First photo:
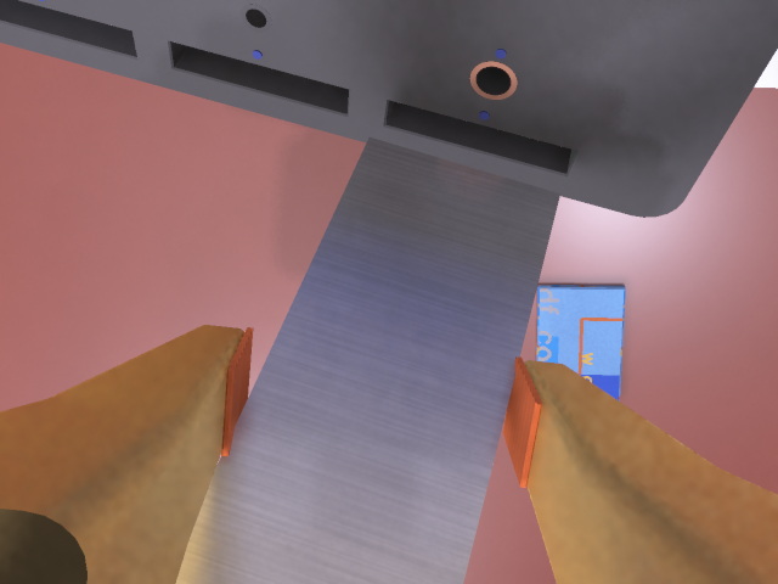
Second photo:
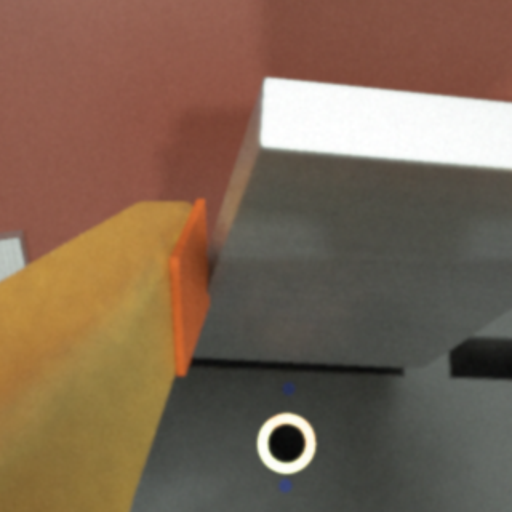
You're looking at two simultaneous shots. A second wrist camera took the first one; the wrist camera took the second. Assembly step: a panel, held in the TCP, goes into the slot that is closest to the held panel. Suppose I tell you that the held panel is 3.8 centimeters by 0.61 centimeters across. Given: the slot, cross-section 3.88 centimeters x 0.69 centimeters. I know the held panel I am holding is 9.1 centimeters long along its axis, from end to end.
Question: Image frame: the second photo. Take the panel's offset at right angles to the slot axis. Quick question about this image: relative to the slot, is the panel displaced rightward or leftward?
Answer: It's displaced rightward.

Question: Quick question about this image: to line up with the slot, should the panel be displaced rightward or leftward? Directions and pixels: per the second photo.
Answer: It should be displaced leftward.

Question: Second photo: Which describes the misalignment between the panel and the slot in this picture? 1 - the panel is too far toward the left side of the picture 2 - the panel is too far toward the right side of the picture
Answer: 2

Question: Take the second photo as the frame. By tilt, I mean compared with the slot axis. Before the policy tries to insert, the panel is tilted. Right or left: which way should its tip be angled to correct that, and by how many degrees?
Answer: Right, 2 degrees

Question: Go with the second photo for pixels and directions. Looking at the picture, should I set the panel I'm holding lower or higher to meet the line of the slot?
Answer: higher

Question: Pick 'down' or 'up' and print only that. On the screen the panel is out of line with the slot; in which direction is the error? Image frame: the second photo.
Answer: down

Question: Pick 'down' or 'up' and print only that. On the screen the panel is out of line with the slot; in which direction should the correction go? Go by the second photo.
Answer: up
